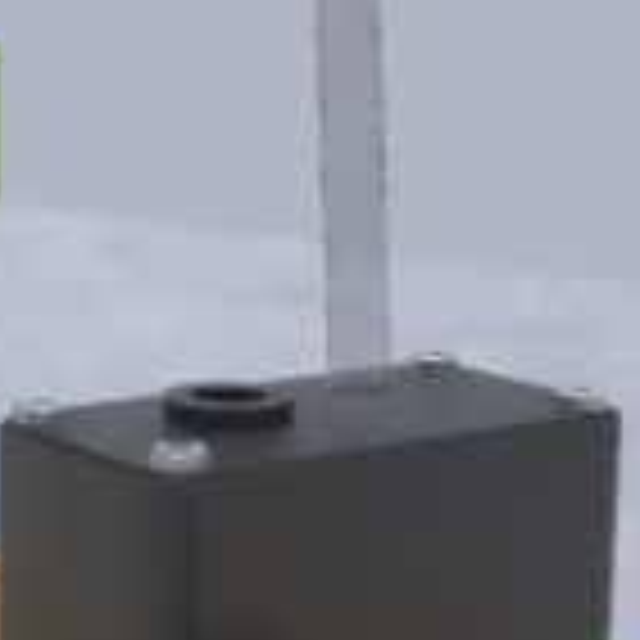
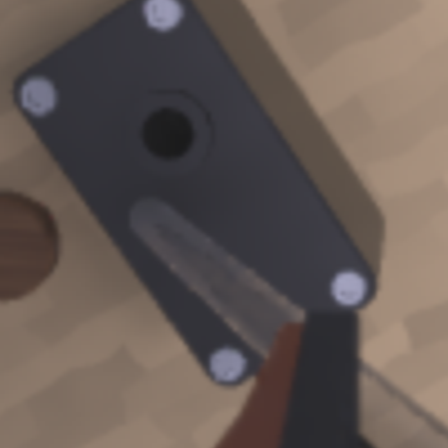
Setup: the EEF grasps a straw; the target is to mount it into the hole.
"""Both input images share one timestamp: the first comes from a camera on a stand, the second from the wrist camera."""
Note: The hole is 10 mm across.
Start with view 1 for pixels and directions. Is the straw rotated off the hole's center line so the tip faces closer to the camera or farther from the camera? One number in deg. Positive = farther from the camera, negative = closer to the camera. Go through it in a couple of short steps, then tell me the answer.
If it were straight, the straw would be seen about 78° from end-on
It's seen about 99° from end-on
Its tail end leans 99 - 78 = 21° farther from the camera, so its tip points closer to the camera
Answer: -21
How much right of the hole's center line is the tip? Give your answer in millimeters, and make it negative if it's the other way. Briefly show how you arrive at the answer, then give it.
Tip at [360, 389], hole at [228, 394]
Gap along the axis ≈ 1.6 mm
Pushed straight in, it lands at [360, 401]
Its miss has a component of 132.2 px right
Scale that way ≈ 8.15 px/mm
Offset = 132.2 / 8.15 = 16.2 mm
Answer: +16.2
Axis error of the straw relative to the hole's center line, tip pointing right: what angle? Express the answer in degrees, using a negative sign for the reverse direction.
+3
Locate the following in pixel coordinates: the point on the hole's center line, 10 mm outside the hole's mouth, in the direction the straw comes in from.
[229, 315]
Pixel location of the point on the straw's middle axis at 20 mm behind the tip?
[355, 230]
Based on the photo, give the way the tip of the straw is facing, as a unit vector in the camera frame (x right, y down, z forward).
[0.04, 0.99, -0.16]
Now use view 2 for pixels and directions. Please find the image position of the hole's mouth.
[168, 134]
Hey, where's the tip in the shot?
[149, 218]
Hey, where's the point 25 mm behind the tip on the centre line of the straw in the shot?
[176, 241]
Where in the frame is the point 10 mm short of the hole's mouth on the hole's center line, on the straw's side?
[159, 142]
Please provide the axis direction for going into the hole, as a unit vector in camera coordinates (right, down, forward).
[0.02, -0.26, 0.97]
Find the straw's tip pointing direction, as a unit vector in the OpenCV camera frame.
[-0.34, -0.22, 0.92]
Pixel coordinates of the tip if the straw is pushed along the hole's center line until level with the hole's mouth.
[151, 216]
